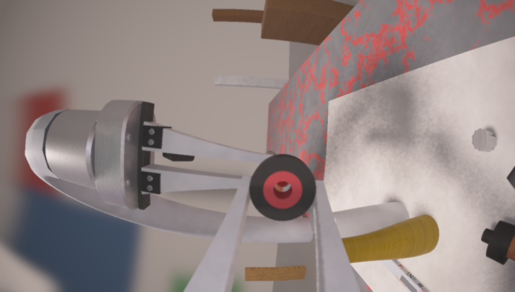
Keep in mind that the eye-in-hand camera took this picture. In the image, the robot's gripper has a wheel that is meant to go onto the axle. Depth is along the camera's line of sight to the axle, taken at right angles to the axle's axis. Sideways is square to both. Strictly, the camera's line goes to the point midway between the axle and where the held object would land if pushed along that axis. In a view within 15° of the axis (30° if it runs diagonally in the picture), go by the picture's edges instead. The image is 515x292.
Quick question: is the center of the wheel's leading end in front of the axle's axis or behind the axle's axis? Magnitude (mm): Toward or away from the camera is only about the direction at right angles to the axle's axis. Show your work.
Leading end at (282, 183), axle at (283, 180)
Gap along the axis ≈ 2.5 mm
Pushed straight on, it lands at (282, 182)
Its miss has a component of 1.0 px away from the viewer
Scale that way ≈ 1.46 px/mm
Offset = 1.0 / 1.46 = 0.7 mm
Answer: Behind, 0.7 mm
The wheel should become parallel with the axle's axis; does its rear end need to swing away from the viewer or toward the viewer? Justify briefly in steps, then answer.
Leading end at (282, 183)
10 mm back along its center line: (282, 187)
If it were straight, that would be at (284, 187)
The difference has a component of 1.1 px toward the viewer
At about 1.58 px/mm, that's 1.1 / 1.58 = 0.7 mm
Its rear end leans asin(0.7 / 10) = 4° that way, so its leading end points away from the viewer
Answer: Away
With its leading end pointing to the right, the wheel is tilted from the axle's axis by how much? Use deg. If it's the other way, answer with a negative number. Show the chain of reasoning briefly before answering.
Leading end at (282, 183)
10 mm back along its center line: (282, 187)
If it were straight, that would be at (284, 187)
The difference has a component of 1.8 px to the left
At about 1.68 px/mm, that's 1.8 / 1.68 = 1.1 mm
Its rear end leans asin(1.1 / 10) = 6° that way, so its leading end points to the right
Answer: 6
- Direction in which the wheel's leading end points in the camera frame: [0.11, -0.07, 0.99]
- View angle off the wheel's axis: 14°
